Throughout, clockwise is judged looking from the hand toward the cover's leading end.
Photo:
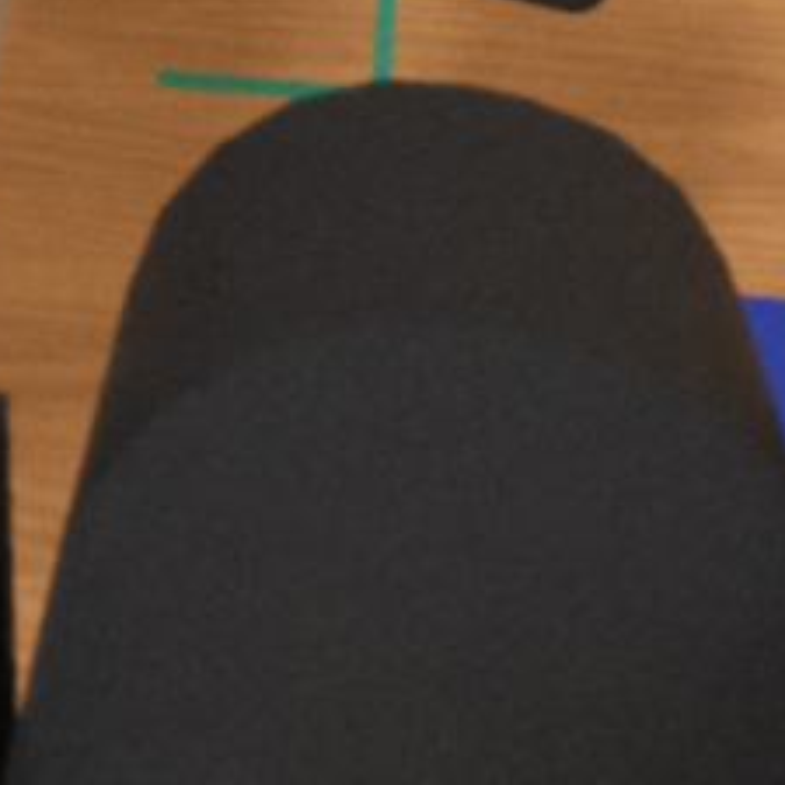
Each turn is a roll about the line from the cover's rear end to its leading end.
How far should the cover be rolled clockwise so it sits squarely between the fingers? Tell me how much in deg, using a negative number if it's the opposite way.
-14
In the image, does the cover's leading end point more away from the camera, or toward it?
Away
